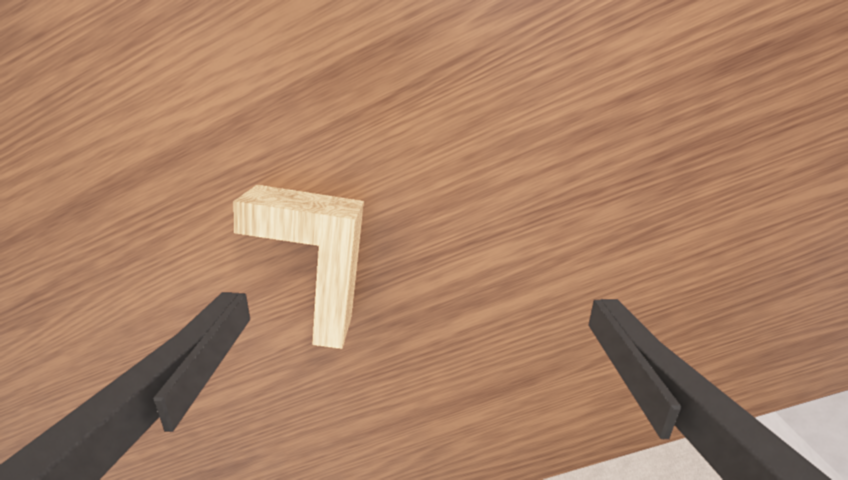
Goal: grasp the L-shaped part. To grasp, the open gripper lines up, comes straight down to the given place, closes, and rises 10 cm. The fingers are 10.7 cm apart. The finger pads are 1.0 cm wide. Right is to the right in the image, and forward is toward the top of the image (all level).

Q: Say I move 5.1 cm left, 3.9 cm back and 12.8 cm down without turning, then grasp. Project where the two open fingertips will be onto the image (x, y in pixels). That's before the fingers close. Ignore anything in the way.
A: [258, 249] and [425, 252]

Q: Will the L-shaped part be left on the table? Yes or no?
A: No

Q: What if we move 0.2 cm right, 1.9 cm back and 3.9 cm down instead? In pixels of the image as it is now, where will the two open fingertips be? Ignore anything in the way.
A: [299, 294] and [554, 298]

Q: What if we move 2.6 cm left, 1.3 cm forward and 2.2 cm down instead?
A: [192, 240] and [497, 246]

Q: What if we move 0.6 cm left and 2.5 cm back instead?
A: [244, 369] and [561, 374]

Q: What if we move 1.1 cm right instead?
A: [285, 305] and [626, 311]

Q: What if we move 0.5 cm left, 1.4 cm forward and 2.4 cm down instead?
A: [255, 236] and [557, 242]

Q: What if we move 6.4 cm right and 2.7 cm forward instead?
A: [456, 225] and [827, 232]

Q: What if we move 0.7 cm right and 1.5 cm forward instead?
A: [265, 263] and [622, 270]
